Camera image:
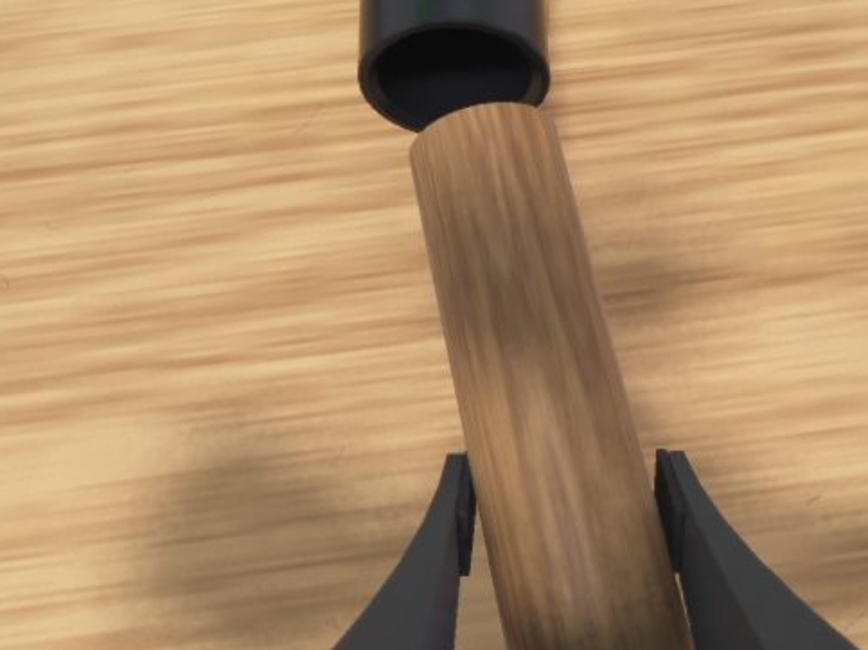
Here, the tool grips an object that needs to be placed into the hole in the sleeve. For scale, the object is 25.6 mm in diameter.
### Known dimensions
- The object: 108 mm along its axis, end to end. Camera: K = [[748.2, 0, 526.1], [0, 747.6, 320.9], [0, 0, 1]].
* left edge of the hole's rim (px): (377, 87)

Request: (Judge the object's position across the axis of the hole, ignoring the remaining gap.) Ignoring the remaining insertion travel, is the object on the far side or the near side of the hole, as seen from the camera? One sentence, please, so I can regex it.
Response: It is on the far side.
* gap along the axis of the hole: 9.4 mm
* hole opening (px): (455, 86)

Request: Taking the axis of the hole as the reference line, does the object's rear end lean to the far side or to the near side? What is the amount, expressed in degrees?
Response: 1° to the far side

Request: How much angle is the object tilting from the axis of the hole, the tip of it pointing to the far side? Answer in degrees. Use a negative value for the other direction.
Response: -1
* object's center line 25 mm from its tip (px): (514, 282)
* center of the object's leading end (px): (483, 147)

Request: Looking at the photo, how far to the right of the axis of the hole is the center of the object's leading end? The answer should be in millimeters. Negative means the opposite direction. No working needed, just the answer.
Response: 4.4
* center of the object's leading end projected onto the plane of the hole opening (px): (481, 100)
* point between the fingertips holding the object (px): (564, 478)
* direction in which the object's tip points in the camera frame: [-0.22, -0.93, 0.28]

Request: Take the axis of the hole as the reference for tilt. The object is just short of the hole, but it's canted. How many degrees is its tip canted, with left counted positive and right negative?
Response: +10°
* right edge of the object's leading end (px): (556, 135)
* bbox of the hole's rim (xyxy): [377, 34, 531, 130]
